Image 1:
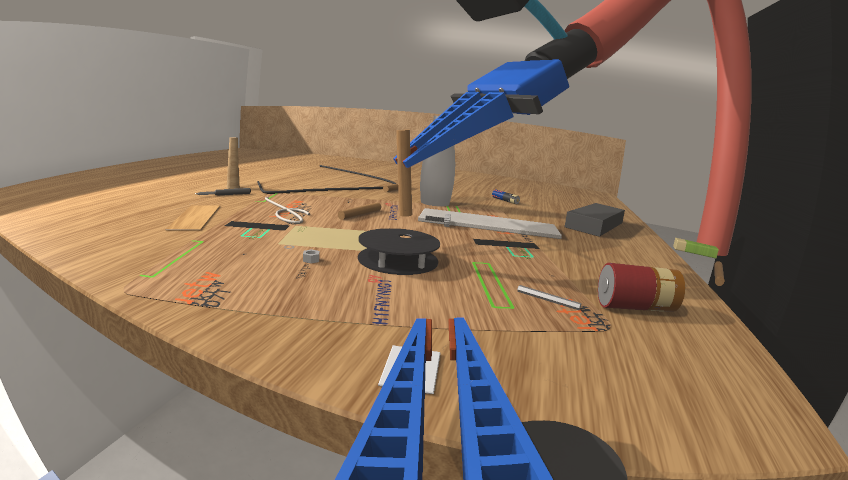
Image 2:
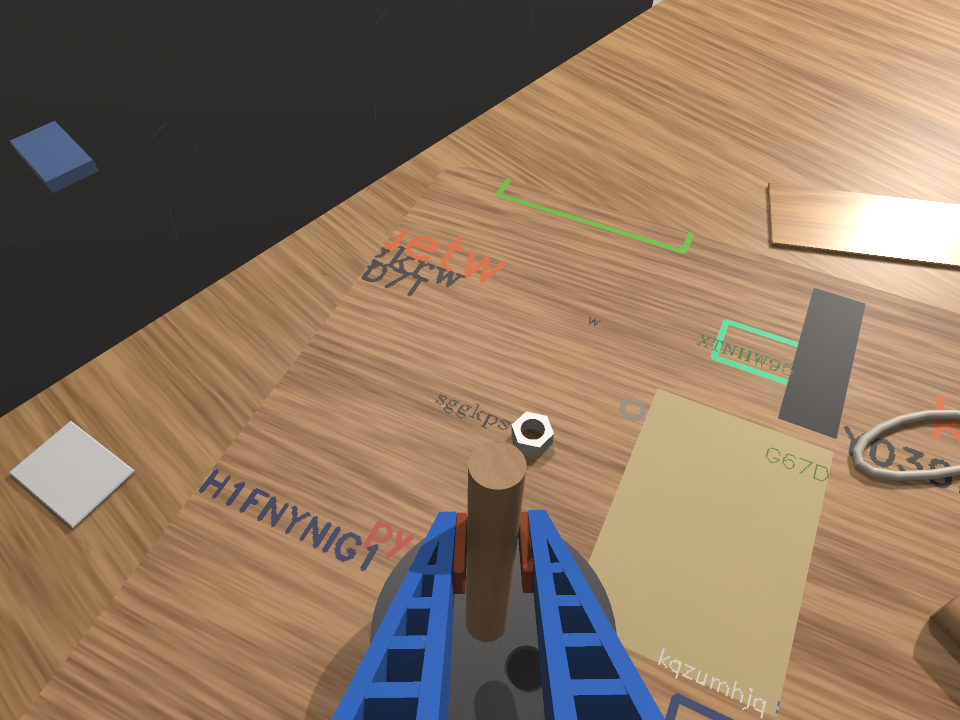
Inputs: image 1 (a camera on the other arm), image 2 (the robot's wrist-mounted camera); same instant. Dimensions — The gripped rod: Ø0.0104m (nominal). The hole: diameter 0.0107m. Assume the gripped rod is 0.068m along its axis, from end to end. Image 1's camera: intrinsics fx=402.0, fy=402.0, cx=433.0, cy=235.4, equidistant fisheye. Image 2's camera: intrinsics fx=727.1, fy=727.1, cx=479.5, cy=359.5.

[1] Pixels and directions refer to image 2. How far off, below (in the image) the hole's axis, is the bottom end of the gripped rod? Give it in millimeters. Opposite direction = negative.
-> -6.3

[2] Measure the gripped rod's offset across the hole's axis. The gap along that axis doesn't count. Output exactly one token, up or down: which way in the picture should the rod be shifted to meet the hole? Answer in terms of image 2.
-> down

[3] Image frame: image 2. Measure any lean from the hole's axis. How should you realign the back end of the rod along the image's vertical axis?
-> Tilt it down

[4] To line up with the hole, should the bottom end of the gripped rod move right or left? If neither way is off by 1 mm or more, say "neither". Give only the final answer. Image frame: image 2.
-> right

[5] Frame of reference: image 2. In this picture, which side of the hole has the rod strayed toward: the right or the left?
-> It has strayed toward the left.

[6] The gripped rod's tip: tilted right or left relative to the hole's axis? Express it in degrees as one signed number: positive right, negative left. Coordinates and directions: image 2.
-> -2.0

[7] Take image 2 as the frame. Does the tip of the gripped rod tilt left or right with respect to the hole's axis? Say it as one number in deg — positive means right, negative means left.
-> -2.0

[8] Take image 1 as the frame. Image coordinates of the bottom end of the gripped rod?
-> (405, 214)

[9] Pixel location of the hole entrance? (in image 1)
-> (405, 235)

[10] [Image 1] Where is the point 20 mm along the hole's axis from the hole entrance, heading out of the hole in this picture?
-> (407, 212)

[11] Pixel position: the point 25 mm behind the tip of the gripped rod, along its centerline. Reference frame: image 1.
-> (404, 184)

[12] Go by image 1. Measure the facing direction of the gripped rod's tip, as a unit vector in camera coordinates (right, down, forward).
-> [0.02, 0.95, 0.30]

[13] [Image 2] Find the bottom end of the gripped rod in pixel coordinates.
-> (486, 621)

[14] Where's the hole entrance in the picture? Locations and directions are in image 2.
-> (527, 668)

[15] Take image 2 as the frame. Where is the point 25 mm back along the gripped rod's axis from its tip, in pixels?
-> (489, 574)

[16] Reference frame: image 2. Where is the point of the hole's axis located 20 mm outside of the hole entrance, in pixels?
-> (530, 648)

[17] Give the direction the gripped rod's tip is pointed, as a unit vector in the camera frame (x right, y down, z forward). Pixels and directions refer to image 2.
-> [-0.02, 0.68, 0.74]

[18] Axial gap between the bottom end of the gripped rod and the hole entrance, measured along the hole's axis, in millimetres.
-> 21.2 mm

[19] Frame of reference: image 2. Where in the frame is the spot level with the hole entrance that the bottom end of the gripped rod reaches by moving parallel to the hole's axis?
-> (486, 644)

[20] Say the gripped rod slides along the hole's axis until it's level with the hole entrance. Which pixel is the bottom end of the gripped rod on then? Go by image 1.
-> (403, 240)
